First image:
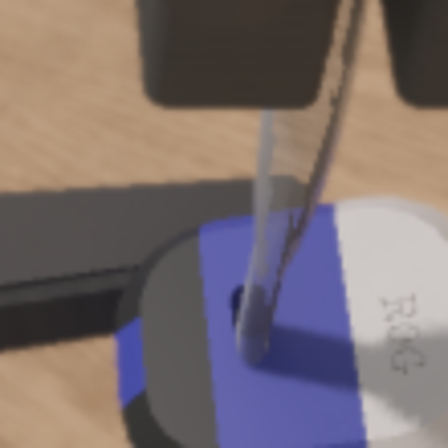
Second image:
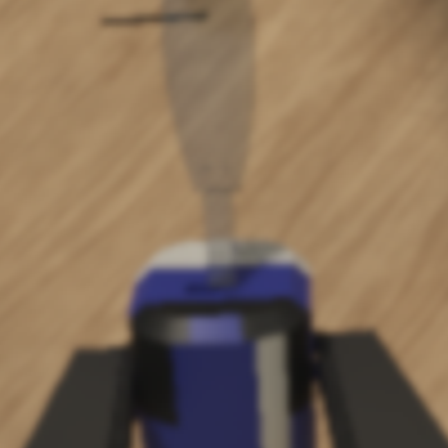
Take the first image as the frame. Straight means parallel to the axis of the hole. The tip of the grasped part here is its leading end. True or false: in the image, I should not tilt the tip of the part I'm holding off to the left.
True

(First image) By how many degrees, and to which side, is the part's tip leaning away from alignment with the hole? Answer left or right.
16 degrees, left

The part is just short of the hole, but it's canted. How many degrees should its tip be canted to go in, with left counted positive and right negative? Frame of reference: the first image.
-16°

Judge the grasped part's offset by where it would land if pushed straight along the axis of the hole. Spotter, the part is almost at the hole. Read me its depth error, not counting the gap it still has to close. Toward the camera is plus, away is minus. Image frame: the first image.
+2.6 mm

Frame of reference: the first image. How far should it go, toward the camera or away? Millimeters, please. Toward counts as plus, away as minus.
-2.6 mm
